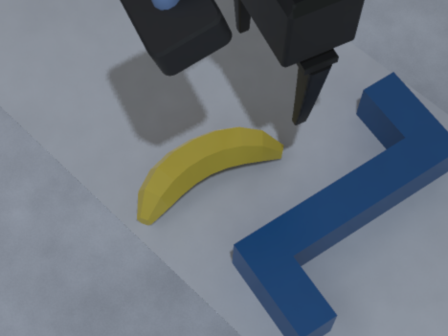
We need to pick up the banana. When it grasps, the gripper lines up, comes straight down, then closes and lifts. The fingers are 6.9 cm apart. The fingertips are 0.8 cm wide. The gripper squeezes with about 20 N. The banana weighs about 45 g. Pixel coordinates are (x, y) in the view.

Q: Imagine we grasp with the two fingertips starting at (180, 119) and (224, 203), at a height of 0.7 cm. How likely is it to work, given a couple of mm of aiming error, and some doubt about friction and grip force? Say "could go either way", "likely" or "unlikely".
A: likely
